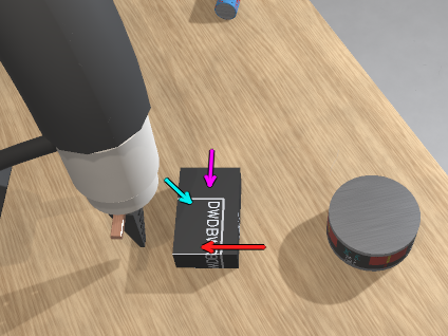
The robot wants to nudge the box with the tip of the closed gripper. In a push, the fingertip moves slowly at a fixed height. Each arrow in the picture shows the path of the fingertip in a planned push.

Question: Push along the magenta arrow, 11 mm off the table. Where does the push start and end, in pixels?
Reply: From (211, 150) to (209, 185)

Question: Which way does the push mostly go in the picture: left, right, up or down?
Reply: down

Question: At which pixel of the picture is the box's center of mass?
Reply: (208, 216)

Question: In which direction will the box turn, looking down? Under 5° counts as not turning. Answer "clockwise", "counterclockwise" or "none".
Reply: none
